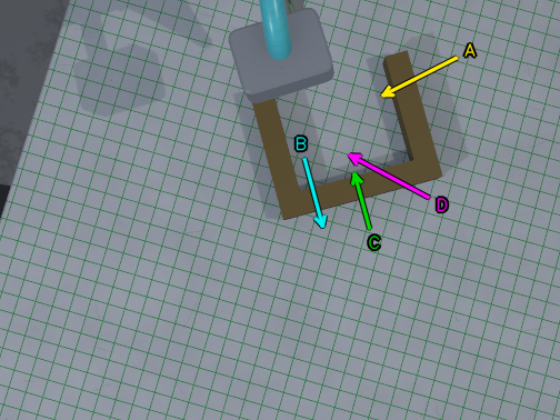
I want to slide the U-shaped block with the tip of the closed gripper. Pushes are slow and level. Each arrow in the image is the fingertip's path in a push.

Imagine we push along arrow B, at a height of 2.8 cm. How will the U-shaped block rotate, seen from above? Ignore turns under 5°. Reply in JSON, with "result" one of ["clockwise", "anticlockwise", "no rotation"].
{"result": "anticlockwise"}
